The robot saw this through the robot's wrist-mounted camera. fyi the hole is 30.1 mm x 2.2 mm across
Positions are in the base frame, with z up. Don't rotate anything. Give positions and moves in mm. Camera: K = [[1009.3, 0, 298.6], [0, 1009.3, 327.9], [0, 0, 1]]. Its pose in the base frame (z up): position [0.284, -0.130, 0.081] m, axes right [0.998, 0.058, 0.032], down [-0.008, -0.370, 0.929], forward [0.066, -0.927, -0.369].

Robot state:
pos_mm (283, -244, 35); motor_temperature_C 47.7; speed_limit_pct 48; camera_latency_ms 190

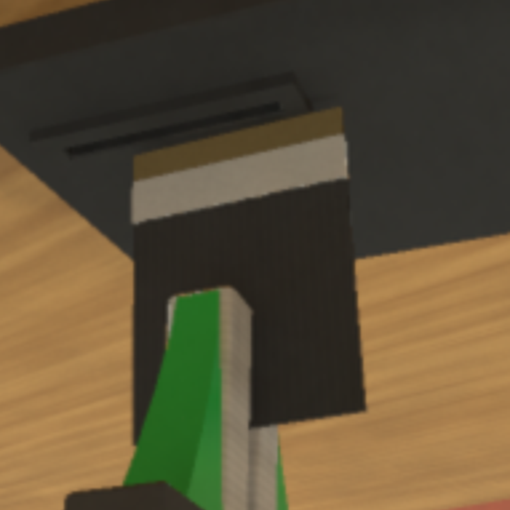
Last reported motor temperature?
47.7 C
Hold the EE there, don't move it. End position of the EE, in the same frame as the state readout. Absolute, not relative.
(283, -244, 35)
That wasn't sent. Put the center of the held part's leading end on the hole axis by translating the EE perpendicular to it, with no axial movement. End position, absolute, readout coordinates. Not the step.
(275, -244, 35)
